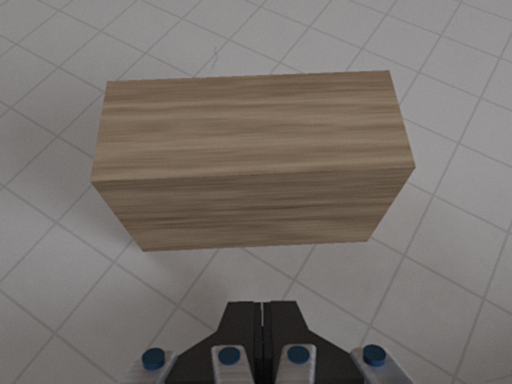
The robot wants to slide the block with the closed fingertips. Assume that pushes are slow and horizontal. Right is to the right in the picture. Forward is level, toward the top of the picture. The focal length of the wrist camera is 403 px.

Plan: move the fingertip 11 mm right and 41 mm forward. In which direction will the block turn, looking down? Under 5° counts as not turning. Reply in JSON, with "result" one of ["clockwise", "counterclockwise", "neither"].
{"result": "counterclockwise"}

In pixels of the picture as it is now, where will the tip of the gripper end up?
(297, 193)

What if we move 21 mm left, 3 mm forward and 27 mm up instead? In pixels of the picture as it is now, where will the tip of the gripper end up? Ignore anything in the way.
(161, 298)

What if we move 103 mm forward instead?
(260, 51)
